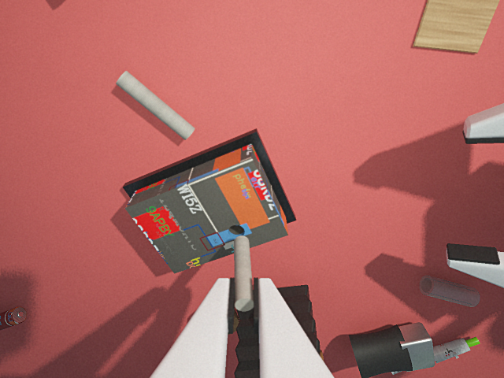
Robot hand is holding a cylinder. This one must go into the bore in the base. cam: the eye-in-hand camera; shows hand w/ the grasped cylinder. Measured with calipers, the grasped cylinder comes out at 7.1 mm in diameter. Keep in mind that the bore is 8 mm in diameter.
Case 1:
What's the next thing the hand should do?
Swing the cylinder's rear end 3.3° left, pivoting on its tip. Shift the cylinder 2.6 mm left and 1.4 mm towards the camera. Then push it straight in.
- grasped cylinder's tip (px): (241, 241)
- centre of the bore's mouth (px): (236, 231)
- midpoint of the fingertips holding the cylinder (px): (244, 284)
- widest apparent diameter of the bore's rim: 17 px
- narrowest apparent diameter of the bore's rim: 13 px
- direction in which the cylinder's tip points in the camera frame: [-0.06, -0.51, 0.86]
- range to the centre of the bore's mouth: 15.7 cm
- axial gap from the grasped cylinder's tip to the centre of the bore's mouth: 5.7 mm
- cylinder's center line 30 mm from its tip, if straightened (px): (239, 291)
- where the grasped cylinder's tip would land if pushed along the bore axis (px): (241, 234)
